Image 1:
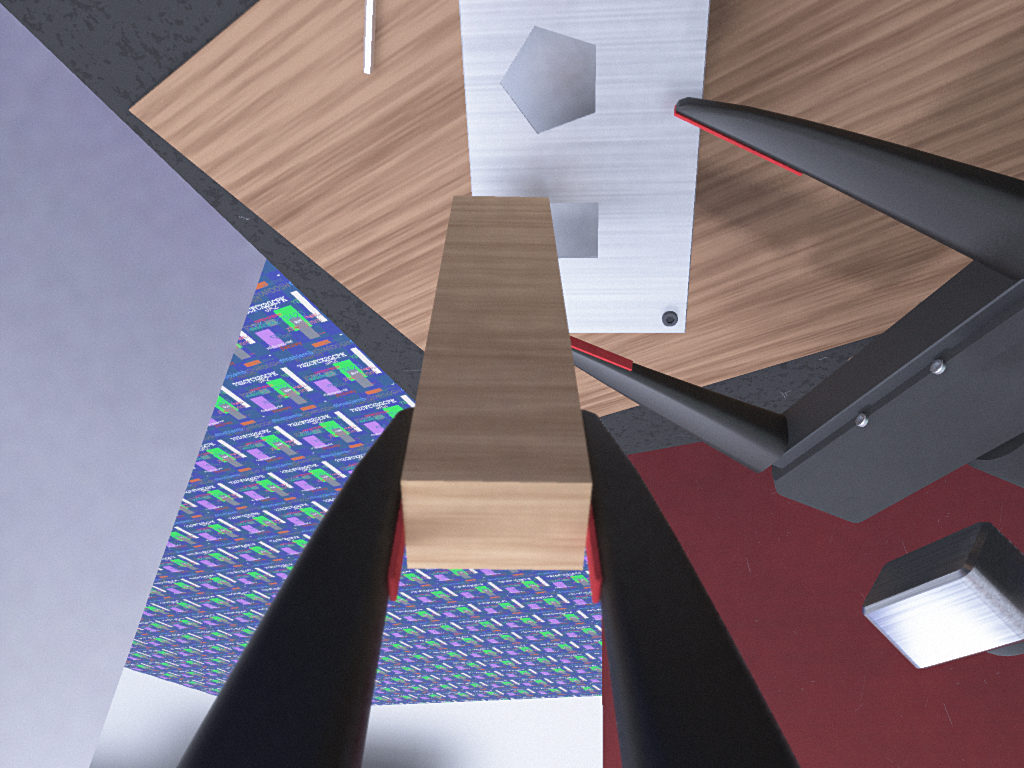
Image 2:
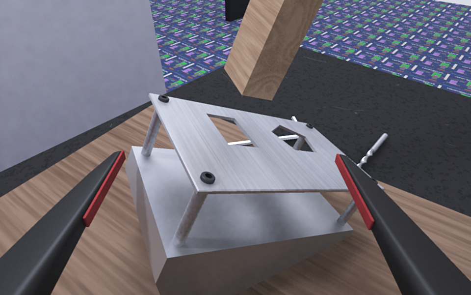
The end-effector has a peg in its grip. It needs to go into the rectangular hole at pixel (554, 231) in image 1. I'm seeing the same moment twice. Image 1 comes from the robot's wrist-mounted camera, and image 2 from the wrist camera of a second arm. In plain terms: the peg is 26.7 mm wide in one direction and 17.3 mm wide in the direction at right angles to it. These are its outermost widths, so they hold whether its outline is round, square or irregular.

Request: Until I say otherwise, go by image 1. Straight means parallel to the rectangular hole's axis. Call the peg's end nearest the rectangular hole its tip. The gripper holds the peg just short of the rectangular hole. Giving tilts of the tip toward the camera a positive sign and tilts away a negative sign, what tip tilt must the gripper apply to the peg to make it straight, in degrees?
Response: -3°
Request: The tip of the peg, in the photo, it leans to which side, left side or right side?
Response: left
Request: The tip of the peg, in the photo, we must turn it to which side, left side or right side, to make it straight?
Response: right
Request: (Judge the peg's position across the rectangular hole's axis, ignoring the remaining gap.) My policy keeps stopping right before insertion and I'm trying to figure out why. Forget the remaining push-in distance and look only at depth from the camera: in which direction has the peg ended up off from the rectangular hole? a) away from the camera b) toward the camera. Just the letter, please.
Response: b
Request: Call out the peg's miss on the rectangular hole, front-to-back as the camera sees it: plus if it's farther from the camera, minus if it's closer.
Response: -3.6 mm
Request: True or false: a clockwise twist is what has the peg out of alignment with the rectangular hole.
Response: True
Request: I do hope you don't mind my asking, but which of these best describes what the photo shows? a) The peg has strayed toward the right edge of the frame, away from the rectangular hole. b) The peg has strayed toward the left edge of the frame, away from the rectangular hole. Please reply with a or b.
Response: b
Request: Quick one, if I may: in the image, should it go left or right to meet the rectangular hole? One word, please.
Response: right
